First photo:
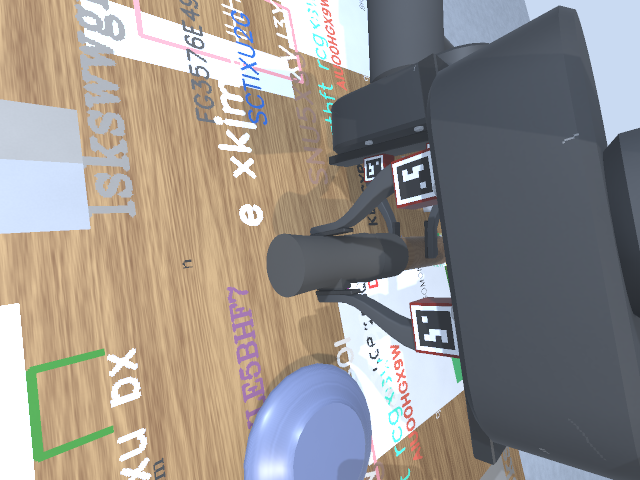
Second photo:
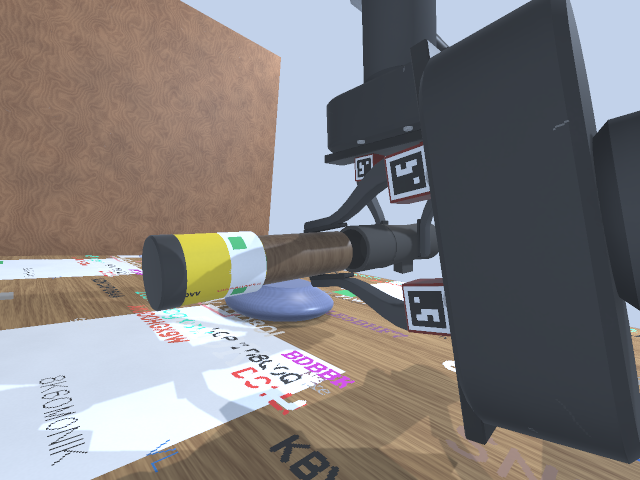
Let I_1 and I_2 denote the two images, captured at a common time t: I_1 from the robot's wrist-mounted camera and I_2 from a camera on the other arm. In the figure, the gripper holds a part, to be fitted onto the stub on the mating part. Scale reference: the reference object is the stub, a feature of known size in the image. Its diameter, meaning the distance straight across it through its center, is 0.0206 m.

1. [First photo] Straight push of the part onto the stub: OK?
Yes. It's lined up and straight, so guide it straight on.
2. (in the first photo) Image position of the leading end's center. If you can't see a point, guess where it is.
(389, 254)
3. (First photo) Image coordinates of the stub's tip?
(398, 254)
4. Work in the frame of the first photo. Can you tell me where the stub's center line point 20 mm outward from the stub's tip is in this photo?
(379, 256)
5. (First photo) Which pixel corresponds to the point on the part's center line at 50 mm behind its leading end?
(328, 260)
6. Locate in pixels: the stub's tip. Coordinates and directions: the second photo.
(337, 251)
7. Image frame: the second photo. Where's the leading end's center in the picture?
(351, 249)
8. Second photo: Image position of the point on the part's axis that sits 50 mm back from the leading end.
(403, 243)
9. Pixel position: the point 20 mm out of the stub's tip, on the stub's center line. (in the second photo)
(362, 248)
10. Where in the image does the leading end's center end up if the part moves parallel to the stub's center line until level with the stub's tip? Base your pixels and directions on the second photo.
(337, 250)
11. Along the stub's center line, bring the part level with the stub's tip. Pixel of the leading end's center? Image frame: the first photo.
(399, 253)
